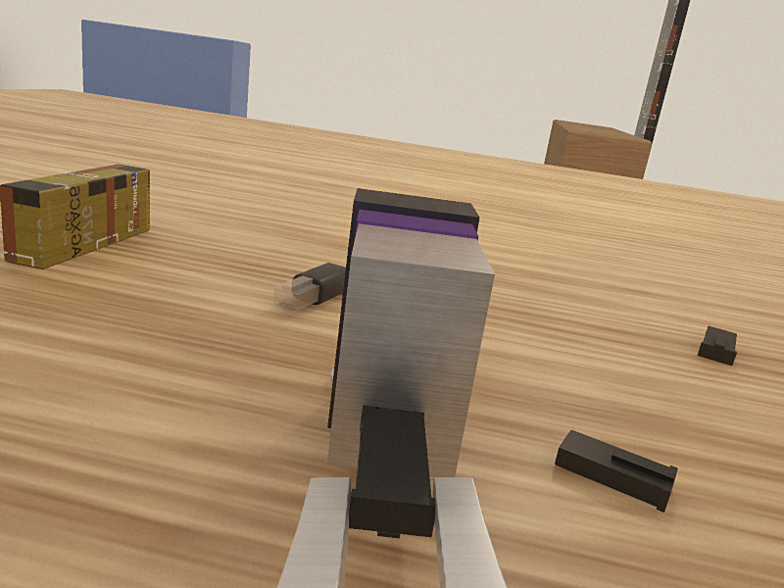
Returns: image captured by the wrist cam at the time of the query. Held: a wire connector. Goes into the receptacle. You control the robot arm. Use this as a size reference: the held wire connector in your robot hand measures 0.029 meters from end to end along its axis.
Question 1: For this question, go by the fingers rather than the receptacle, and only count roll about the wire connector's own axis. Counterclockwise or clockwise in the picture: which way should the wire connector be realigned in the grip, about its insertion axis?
counterclockwise

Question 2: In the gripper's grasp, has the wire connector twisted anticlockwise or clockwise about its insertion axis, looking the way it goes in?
Clockwise
